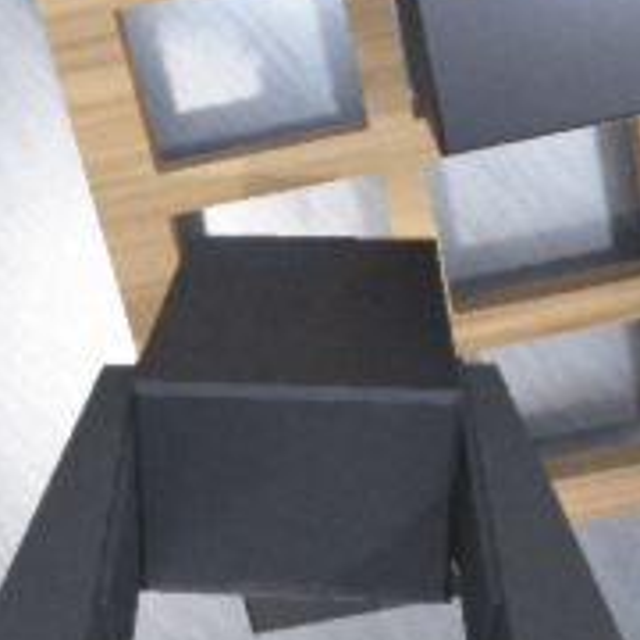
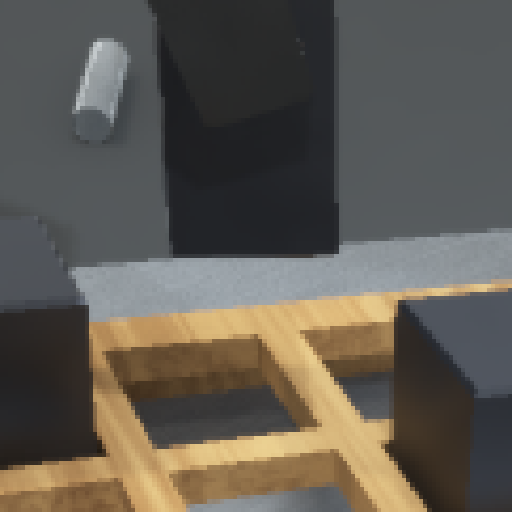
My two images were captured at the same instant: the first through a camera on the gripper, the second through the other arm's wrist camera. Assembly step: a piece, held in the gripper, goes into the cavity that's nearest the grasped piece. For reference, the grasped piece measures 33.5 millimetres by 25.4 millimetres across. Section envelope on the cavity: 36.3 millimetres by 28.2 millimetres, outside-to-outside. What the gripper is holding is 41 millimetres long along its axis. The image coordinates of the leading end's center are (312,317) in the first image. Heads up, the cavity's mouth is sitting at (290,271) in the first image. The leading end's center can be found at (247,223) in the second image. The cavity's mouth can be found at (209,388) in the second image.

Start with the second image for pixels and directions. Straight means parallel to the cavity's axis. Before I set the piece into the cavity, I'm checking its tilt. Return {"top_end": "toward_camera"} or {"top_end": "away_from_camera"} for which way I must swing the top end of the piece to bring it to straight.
{"top_end": "toward_camera"}
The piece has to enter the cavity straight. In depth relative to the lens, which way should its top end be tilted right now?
Toward the lens
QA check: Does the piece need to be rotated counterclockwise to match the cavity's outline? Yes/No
Yes
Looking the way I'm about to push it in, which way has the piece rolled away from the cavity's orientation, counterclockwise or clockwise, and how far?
Clockwise, 12°.
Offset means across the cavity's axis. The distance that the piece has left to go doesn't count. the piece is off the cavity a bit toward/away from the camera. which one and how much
toward, 3 mm
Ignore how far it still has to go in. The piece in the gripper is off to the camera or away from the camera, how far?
To the camera, 3 mm.
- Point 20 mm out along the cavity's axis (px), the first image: (290,323)
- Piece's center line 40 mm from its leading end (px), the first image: (295,492)
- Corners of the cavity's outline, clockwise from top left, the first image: (167,216), (379,172), (411,324), (207,365)
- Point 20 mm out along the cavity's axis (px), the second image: (206,281)
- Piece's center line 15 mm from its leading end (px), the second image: (244,132)
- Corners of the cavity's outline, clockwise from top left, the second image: (101,351), (258,334), (322,427), (154,449)
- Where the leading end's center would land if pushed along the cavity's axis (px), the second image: (250,397)
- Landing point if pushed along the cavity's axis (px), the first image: (310,234)
